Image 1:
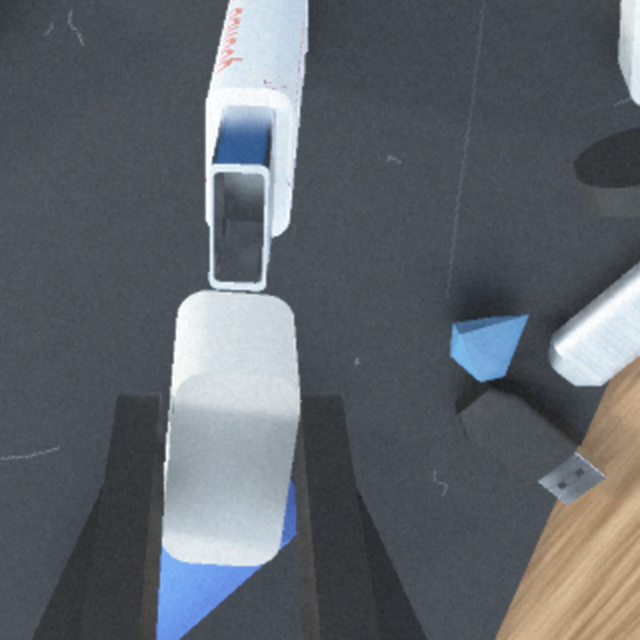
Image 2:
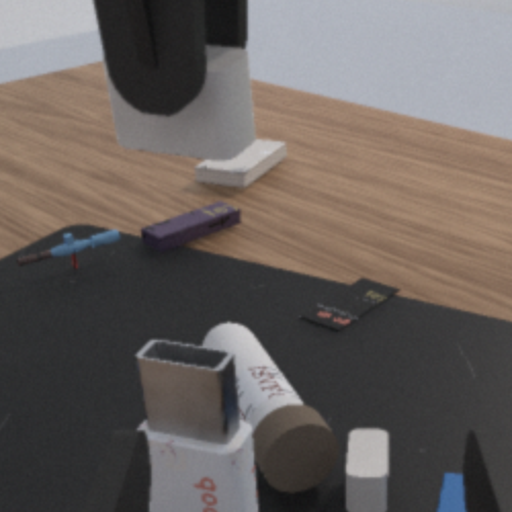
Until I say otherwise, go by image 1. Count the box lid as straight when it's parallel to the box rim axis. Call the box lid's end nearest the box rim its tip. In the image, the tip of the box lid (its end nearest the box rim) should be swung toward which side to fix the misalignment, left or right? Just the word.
right
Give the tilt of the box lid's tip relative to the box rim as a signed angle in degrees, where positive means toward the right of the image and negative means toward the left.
-5°
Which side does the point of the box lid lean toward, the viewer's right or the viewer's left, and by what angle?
The viewer's left, 5°
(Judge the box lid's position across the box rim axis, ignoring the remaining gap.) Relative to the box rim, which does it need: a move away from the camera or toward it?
away
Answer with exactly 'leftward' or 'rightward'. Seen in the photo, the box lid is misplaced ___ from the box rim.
rightward
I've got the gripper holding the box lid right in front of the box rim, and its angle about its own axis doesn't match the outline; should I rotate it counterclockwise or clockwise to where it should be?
Rotate it 5° counterclockwise.
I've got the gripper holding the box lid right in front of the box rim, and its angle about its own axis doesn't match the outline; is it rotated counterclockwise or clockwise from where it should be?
It's rotated 5° clockwise from where it should be.
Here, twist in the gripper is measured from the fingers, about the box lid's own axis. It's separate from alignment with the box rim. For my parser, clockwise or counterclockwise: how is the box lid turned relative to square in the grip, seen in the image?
clockwise
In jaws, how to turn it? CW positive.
-5°
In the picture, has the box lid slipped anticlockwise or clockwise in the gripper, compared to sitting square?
clockwise
